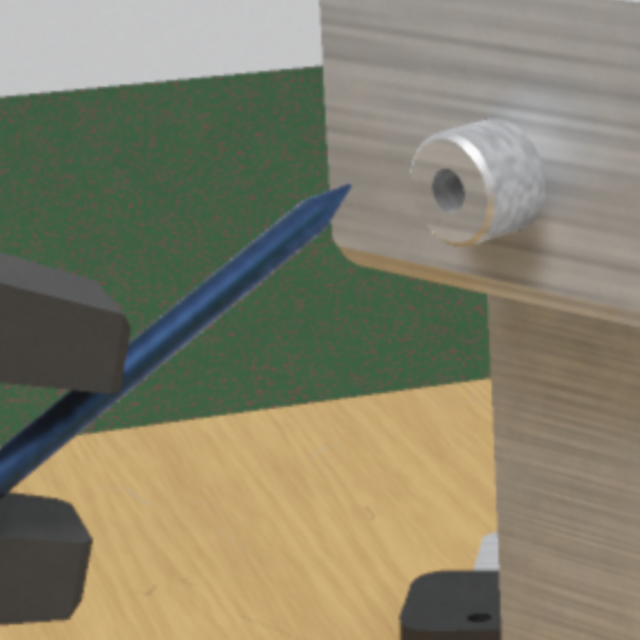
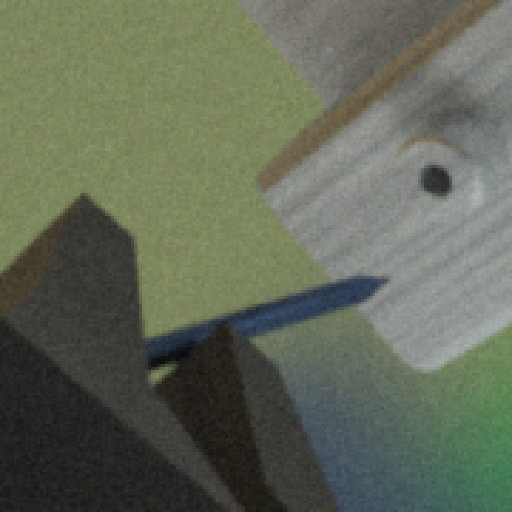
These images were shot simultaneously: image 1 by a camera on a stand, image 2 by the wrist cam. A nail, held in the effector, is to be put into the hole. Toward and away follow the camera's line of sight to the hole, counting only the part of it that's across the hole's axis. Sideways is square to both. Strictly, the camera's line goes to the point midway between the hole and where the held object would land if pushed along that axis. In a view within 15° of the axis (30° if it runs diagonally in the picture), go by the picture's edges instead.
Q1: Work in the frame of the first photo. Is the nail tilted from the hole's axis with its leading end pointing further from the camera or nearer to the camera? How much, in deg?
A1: nearer, 7°
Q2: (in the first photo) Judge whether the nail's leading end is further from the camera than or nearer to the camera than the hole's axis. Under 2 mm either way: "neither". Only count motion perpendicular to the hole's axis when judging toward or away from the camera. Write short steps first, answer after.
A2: The first photo: leading end at (349, 185), hole at (448, 190)
The second photo: leading end at (387, 279), hole at (435, 180)
Let g be the gap along the axis, d the offset away from the first photo's camera, and s the offset downward in the first photo
s ≈ -2.2 mm
In the first photo it looks 6.4 mm out along the axis: 0.73 g + 0.69 d = 6.4
In the second photo it looks 8.7 mm out along the axis: 0.63 g - 0.77 d + 0.14 s = 8.7
Solving: g = 11.2 mm, d = -2.6 mm
Answer: nearer
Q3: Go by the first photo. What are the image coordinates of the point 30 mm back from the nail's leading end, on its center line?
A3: (35, 444)
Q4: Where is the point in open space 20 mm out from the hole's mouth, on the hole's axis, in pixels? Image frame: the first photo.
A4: (238, 251)
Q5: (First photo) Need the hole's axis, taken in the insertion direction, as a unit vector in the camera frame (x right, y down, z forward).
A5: [0.63, -0.21, 0.75]
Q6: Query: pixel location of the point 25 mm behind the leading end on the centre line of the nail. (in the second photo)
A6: (167, 349)
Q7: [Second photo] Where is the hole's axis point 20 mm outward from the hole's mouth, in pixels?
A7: (327, 298)
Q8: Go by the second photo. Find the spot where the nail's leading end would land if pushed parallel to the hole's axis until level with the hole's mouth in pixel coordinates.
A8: (445, 215)
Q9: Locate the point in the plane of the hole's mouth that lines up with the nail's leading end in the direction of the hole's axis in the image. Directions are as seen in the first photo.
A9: (463, 153)
